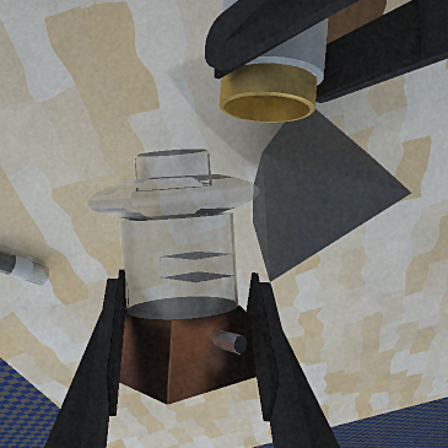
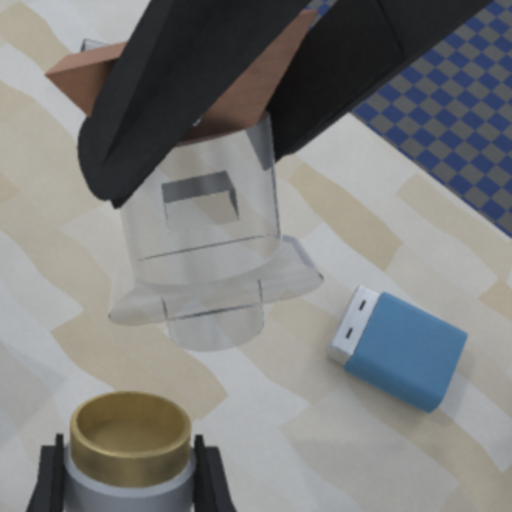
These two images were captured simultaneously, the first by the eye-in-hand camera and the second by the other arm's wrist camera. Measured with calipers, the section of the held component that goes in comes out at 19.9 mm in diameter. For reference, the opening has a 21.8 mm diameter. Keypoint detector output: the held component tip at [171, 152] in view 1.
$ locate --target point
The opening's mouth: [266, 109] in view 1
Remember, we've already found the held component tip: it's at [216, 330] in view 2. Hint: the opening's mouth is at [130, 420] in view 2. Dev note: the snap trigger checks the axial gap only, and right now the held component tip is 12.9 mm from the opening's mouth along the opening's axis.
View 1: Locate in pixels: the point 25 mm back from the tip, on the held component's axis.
[177, 247]
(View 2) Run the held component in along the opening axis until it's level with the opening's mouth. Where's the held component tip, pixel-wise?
[211, 384]
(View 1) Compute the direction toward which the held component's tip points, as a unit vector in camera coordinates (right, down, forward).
[-0.07, -1.00, -0.07]
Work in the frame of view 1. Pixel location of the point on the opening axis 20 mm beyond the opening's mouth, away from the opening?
[259, 185]
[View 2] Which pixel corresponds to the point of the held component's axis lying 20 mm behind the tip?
[202, 239]
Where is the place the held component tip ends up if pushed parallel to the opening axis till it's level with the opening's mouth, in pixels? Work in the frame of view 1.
[175, 105]
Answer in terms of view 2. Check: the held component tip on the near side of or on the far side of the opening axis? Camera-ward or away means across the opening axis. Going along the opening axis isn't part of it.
Far side
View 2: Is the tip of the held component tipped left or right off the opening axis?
Right
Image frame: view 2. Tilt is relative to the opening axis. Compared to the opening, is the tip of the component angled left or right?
Right.
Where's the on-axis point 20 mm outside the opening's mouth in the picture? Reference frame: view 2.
[133, 330]
